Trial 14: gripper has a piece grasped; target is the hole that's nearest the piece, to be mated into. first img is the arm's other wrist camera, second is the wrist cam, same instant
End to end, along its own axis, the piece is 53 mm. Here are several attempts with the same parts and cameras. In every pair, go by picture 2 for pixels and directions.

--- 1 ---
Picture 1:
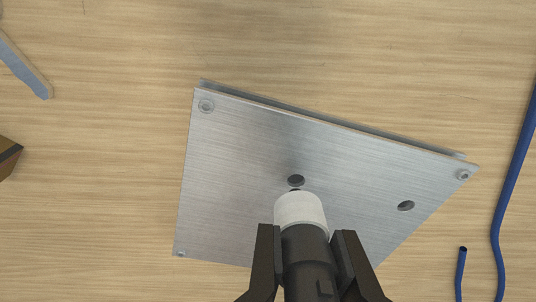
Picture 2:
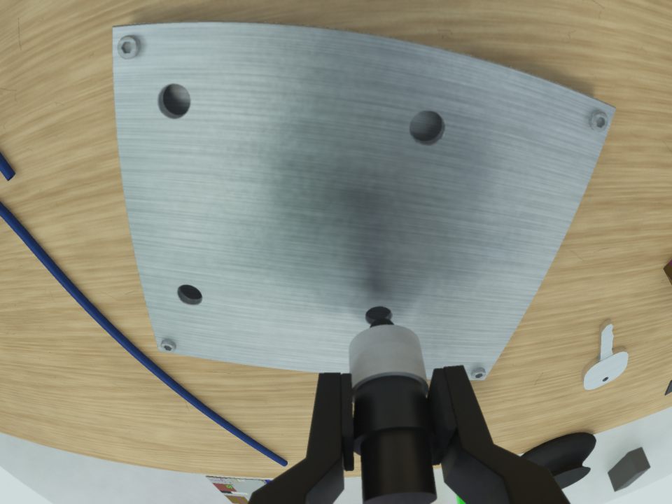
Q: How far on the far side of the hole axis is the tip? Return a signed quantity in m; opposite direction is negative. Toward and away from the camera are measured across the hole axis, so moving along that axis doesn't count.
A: -0.0020

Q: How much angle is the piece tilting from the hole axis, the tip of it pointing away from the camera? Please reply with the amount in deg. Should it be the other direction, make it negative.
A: -2

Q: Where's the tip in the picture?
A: (381, 325)

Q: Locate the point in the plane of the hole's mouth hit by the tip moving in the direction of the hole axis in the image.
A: (380, 311)

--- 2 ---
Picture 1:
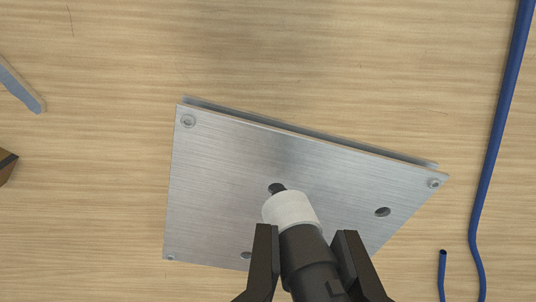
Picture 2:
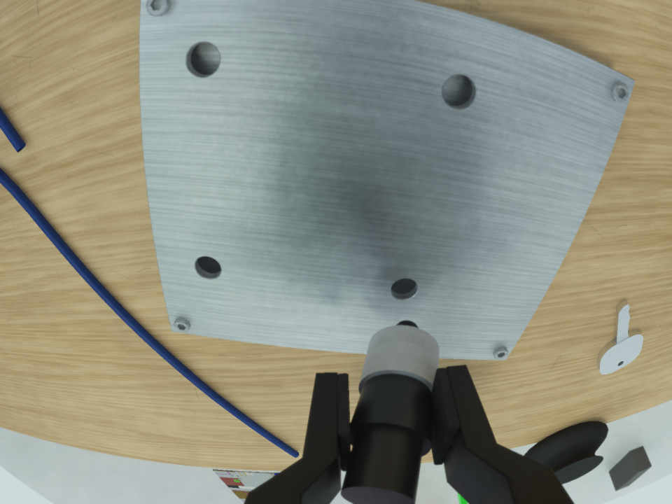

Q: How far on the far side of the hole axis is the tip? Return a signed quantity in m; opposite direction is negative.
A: +0.0072

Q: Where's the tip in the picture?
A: (407, 327)

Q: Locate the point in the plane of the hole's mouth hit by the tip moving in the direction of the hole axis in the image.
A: (403, 307)

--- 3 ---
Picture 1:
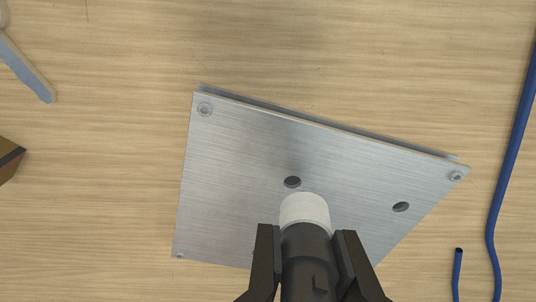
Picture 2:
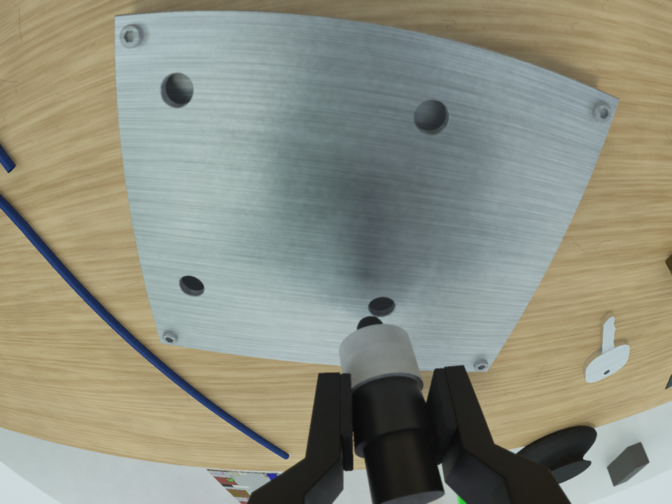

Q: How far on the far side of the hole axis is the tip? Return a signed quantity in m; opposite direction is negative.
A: -0.0015

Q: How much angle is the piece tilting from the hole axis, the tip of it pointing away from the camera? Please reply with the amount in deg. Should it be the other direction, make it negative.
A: -5

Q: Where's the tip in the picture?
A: (369, 323)

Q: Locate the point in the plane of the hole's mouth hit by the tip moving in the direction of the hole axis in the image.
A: (367, 305)
